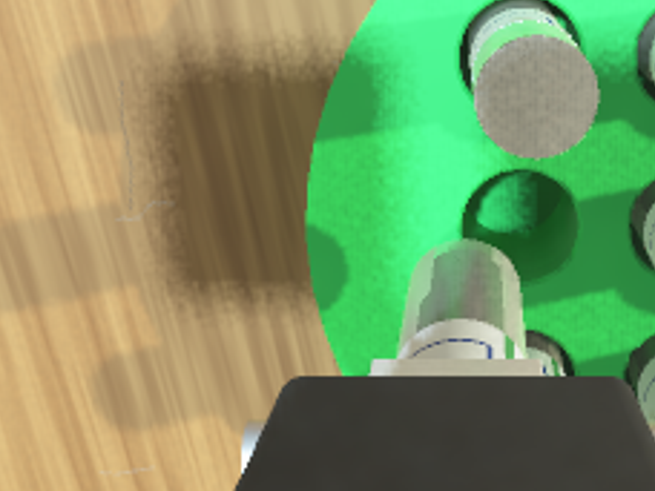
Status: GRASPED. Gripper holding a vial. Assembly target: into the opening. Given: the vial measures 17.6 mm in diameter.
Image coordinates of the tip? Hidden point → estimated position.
(464, 290)
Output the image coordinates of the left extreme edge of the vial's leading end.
(415, 295)
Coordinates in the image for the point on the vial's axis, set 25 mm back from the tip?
(462, 351)
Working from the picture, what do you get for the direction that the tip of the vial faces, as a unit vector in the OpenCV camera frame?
[0.02, -0.31, 0.95]
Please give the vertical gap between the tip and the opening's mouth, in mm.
29 mm
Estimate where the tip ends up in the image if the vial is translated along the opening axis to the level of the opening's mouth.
(463, 237)
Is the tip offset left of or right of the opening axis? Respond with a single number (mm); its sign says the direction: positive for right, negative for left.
-10
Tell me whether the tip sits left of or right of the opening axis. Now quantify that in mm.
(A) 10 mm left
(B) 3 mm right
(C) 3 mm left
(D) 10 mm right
A
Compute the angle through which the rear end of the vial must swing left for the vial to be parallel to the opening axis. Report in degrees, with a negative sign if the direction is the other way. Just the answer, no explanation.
-1
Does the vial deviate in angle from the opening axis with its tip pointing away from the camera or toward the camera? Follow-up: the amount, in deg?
0°
